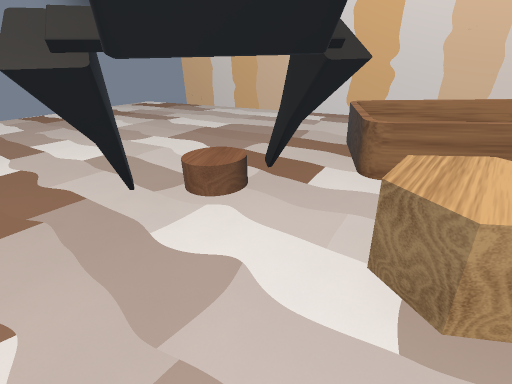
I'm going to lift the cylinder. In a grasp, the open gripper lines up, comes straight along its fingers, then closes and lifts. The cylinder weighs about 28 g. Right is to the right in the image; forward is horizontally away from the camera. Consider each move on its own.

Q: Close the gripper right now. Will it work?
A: Yes.

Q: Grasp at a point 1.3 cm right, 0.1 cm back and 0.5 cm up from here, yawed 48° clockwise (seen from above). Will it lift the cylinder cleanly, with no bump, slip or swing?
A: Yes.

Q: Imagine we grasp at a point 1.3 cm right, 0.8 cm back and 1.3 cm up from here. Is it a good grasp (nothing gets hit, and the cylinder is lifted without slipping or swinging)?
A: Yes.

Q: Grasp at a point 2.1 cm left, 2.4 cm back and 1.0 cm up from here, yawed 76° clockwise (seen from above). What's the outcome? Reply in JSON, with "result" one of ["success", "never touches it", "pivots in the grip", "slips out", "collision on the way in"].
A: {"result": "never touches it"}

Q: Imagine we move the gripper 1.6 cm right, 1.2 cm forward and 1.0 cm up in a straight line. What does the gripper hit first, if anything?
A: Nothing

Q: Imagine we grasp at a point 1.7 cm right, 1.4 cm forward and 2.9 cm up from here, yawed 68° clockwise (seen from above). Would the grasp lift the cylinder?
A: No

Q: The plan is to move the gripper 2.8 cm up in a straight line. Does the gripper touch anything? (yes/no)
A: no

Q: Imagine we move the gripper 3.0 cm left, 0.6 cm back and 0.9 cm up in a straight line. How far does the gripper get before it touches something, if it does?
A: About 2.2 cm

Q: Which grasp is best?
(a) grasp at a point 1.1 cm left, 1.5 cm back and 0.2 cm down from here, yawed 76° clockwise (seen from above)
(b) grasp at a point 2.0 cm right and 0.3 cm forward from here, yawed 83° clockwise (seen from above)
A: (b)

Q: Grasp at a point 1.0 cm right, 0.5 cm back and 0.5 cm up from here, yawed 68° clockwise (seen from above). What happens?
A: It's held firmly, and lifts cleanly.

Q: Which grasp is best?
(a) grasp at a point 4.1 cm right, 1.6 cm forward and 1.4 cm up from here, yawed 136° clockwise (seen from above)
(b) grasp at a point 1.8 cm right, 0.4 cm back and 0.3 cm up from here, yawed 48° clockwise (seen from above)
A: (b)
